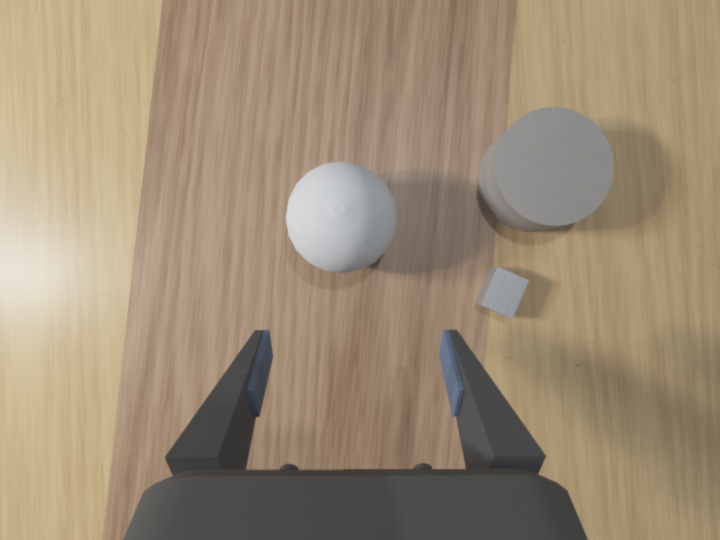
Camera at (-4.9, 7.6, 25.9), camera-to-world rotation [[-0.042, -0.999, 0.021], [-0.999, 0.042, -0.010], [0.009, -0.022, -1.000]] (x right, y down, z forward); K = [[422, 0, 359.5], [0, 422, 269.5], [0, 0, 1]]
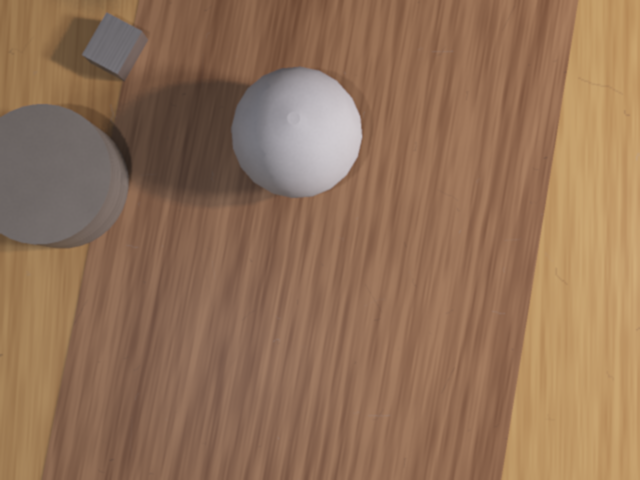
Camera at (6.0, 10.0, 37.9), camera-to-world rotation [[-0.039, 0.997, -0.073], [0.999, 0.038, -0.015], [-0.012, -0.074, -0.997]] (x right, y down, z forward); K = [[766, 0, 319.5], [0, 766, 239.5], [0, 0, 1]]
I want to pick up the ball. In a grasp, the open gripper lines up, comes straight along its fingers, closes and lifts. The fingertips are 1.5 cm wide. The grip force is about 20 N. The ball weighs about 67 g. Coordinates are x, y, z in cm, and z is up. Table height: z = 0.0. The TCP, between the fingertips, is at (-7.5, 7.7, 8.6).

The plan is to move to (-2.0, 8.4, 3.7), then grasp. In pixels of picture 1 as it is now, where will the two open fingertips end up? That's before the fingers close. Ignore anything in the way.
(272, 224) and (403, 225)

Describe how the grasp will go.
It's held firmly, and lifts cleanly.

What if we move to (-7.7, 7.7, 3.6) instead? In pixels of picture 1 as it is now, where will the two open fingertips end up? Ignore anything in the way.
(290, 333) and (421, 333)

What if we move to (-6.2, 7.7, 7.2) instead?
(275, 309) and (431, 309)

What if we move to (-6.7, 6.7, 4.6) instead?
(307, 313) and (444, 313)

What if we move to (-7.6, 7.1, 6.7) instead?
(291, 338) and (443, 338)

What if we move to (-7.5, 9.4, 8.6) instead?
(228, 344) and (397, 344)

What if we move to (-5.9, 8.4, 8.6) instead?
(251, 305) and (420, 305)

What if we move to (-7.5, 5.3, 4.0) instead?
(335, 327) and (468, 327)

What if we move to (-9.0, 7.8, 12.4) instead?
(246, 408) and (463, 408)
